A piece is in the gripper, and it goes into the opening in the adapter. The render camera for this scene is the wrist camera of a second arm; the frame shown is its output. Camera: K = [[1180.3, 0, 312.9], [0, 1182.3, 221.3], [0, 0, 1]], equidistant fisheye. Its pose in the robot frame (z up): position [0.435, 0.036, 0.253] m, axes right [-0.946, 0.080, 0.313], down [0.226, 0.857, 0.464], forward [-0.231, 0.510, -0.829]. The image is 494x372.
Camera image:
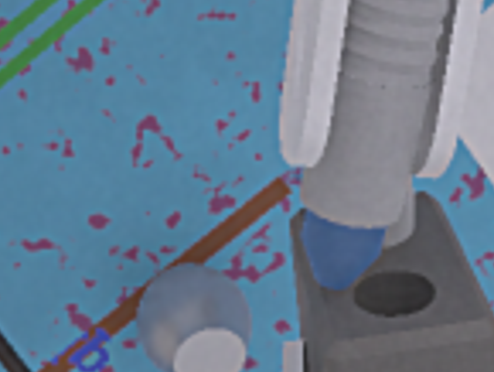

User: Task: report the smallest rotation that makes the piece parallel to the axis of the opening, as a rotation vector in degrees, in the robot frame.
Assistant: [3, 0, 15]

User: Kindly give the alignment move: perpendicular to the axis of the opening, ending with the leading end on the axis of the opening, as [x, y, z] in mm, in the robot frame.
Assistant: [-7.8, 0.0, 2.2]

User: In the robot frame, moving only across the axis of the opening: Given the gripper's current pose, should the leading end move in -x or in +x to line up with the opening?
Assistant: -x

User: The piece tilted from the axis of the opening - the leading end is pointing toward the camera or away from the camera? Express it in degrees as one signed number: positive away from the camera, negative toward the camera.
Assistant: -2

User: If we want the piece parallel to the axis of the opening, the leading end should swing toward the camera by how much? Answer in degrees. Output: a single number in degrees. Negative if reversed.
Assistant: -2

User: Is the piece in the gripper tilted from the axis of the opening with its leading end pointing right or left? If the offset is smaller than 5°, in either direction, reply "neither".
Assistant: Left

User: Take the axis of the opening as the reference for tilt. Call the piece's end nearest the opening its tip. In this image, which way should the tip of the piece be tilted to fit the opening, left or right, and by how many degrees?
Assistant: Right, 15 degrees
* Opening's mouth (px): (394, 293)
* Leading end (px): (332, 279)
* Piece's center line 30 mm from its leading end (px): (379, 69)
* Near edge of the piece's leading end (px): (332, 289)
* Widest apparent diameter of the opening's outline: 83 px
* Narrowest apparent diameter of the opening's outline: 46 px
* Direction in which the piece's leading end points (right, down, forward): [-0.18, 0.87, 0.46]
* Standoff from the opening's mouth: 3.0 mm
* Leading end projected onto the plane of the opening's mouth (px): (334, 298)
